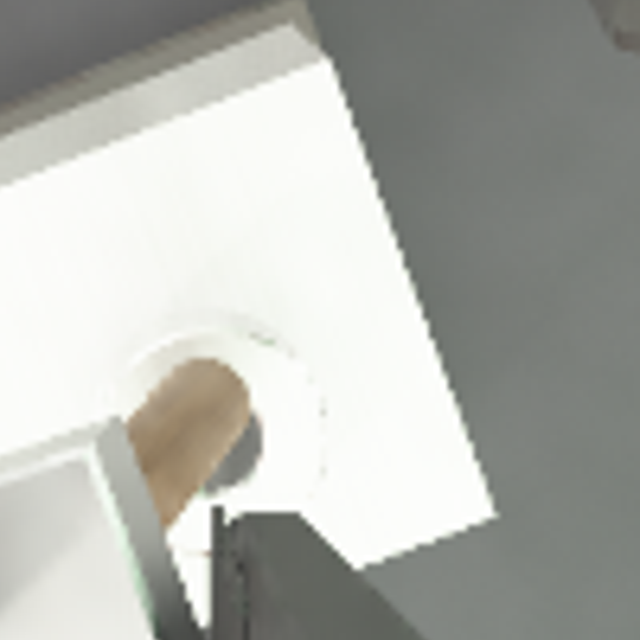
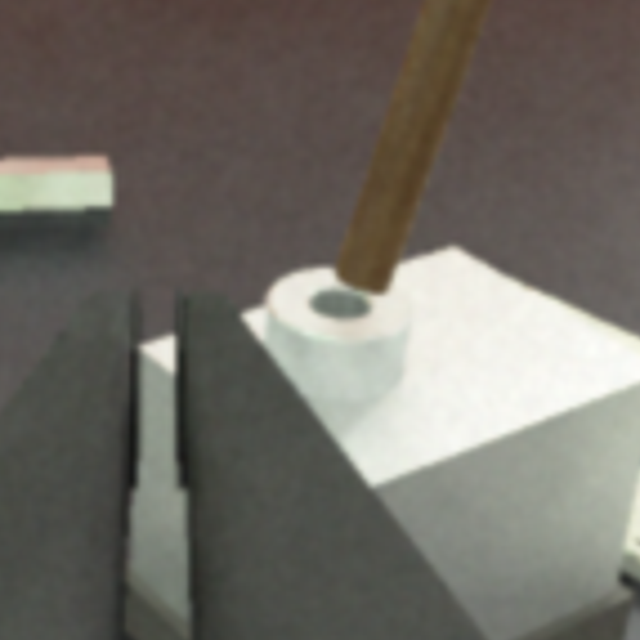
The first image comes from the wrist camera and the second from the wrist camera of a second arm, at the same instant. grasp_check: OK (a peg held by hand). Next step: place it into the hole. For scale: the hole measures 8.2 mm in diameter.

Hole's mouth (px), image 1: (212, 443)
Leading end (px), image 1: (204, 404)
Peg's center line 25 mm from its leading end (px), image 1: (151, 468)
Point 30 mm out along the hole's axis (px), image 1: (238, 530)
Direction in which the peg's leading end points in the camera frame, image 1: [0.21, -0.24, 0.95]
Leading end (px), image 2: (361, 280)
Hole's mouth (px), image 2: (339, 302)
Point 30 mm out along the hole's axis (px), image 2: (362, 85)
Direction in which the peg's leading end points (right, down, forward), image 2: [-0.24, 0.85, 0.46]
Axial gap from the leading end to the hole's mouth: 5 mm
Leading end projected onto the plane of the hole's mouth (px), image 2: (357, 317)
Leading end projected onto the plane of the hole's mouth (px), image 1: (200, 391)
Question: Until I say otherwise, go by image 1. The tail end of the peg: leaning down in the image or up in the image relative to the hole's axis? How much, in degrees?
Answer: 1° up
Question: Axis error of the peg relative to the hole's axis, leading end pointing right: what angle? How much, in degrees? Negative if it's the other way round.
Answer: 12
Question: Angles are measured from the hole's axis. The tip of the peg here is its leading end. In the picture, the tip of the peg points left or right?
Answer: right
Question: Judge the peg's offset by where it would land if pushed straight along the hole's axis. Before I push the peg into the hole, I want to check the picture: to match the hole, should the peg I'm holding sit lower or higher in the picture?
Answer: lower
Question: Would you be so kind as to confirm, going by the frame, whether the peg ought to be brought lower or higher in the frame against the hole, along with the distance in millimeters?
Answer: Lower, 4 mm
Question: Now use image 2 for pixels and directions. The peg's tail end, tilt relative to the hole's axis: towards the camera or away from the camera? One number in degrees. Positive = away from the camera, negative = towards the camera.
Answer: 4
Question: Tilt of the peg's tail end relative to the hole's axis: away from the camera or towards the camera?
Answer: Away
